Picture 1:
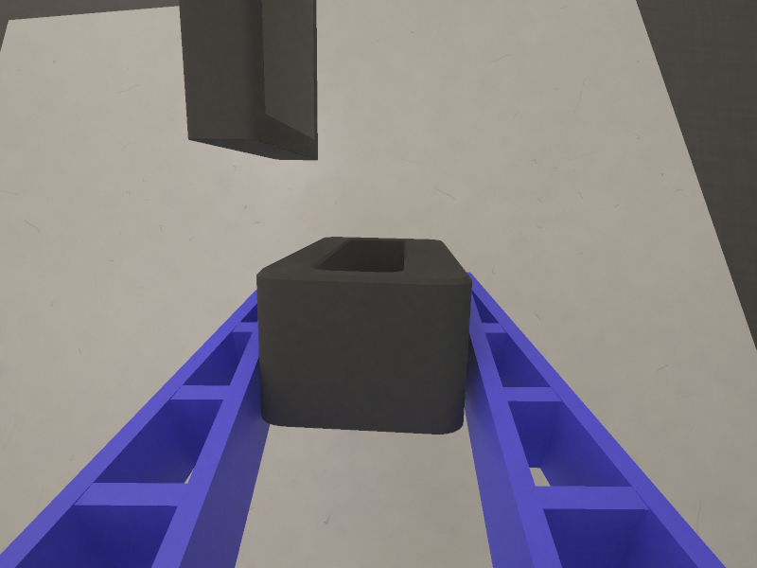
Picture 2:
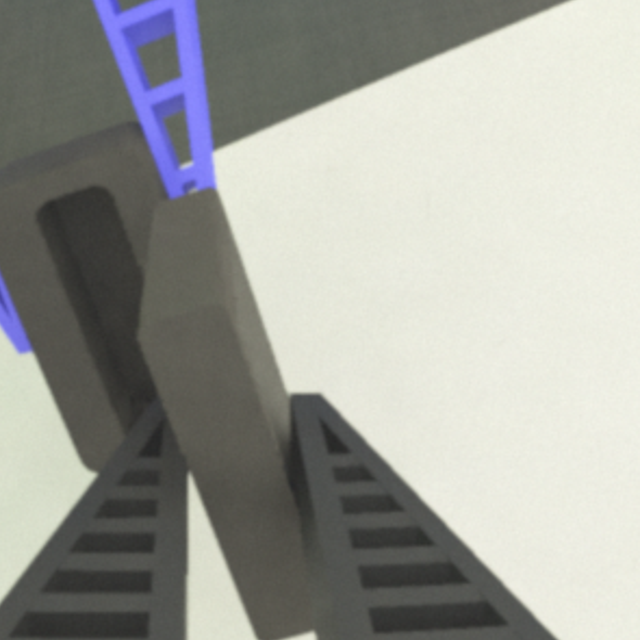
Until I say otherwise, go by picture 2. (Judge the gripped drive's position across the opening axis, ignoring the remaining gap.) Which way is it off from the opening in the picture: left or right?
Right
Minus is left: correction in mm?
-21 mm
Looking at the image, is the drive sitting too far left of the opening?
No
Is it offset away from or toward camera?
Toward
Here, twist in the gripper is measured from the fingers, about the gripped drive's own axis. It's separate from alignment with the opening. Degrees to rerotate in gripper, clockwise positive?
+18°
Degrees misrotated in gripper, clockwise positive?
-18°
